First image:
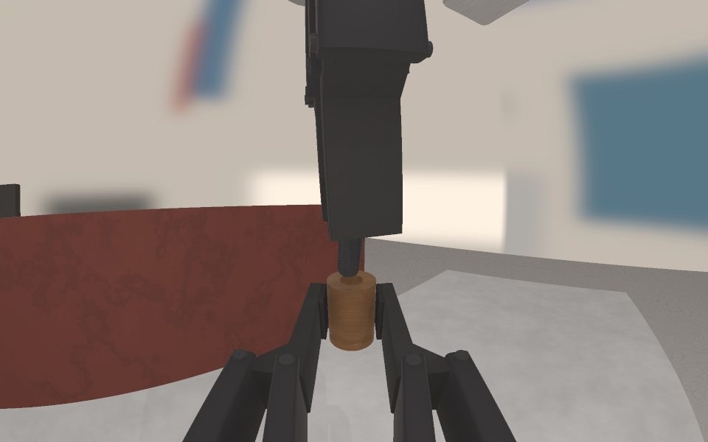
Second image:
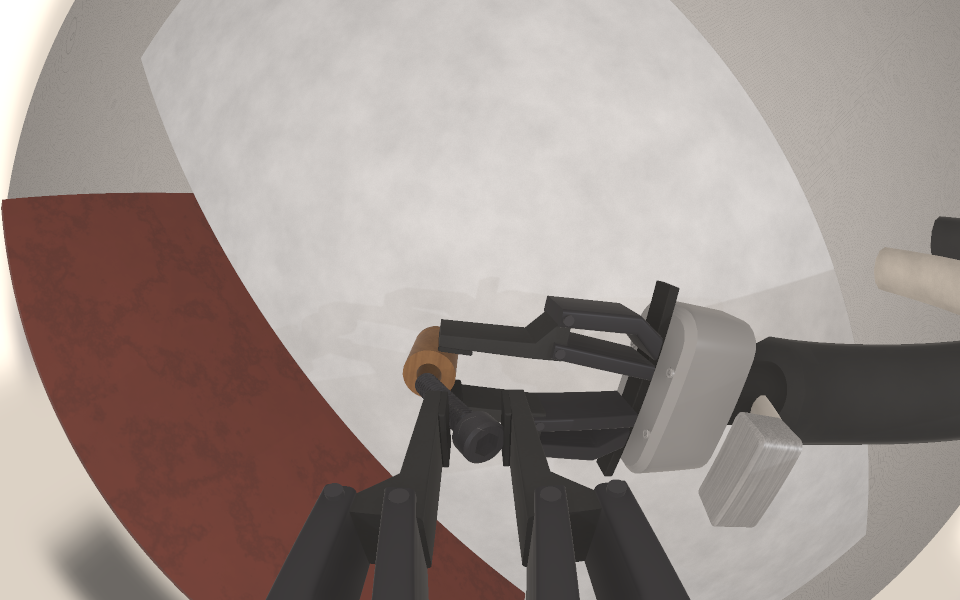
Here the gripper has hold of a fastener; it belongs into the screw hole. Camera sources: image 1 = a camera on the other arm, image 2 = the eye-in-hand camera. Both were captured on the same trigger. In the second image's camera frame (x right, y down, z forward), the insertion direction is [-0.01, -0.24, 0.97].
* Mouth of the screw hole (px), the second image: (428, 375)
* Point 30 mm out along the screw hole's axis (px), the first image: (351, 215)
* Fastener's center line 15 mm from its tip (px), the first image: (350, 247)
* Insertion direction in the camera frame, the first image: [0.00, 0.97, 0.23]
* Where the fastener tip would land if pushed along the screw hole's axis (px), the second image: (426, 377)
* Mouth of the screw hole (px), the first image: (351, 279)
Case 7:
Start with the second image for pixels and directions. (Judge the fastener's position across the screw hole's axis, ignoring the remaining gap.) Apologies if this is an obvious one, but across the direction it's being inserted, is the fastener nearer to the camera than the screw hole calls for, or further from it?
further
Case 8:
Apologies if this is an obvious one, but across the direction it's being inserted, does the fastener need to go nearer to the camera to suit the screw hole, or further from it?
nearer
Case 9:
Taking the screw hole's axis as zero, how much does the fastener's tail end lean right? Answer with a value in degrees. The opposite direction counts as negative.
29
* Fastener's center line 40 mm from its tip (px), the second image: (474, 432)
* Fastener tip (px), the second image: (425, 383)
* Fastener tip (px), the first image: (348, 269)
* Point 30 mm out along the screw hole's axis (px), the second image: (419, 411)
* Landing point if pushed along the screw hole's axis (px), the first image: (348, 279)
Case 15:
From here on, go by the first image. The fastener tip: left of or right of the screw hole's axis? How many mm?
Left, 1.4 mm
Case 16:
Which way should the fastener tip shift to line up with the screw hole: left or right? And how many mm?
Right, 1.4 mm
